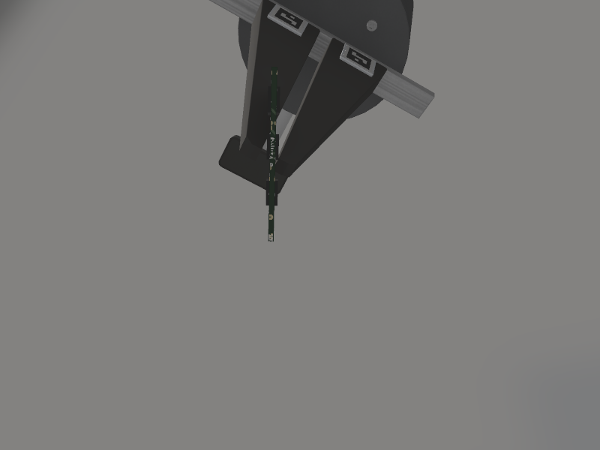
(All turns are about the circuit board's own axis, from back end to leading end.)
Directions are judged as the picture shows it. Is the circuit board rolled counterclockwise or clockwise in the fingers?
Counterclockwise
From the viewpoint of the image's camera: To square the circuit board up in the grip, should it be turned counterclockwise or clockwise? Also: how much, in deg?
Clockwise, 26.2 degrees
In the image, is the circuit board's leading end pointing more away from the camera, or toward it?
Toward
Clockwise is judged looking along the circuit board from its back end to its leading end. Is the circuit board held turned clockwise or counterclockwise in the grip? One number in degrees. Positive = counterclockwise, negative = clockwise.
-26.2
